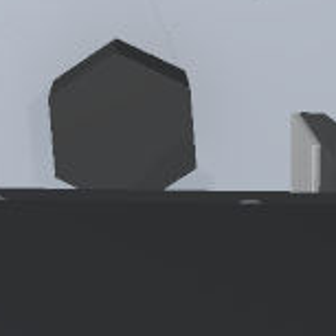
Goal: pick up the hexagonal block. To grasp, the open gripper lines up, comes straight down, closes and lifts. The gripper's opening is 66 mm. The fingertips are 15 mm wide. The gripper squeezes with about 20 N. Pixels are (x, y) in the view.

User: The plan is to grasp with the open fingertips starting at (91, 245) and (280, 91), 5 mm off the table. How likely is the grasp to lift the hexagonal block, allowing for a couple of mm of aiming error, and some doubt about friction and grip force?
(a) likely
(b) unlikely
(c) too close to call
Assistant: c
